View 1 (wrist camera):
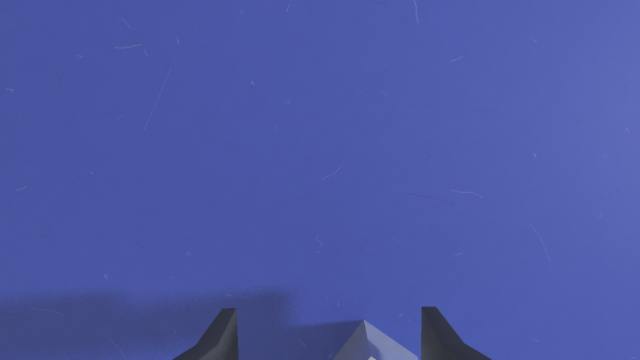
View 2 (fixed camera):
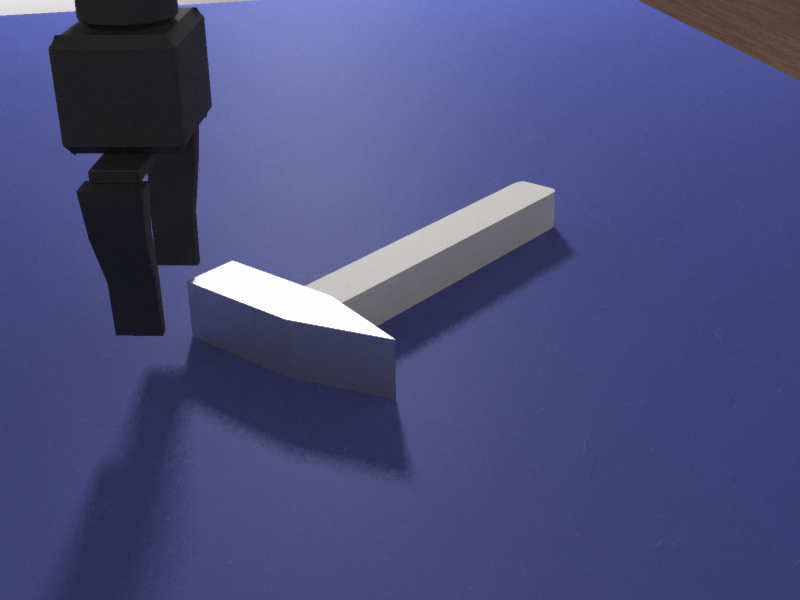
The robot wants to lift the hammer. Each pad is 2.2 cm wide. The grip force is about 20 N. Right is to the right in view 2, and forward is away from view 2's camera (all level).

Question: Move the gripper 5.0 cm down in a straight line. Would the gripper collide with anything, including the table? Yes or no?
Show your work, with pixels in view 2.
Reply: Path of the gripper's tip: [160, 295] to [170, 383]
Height above the table: 3.1 cm to -1.8 cm
After 3.2 cm, a finger hits the table at [163, 319].
Answer: Yes
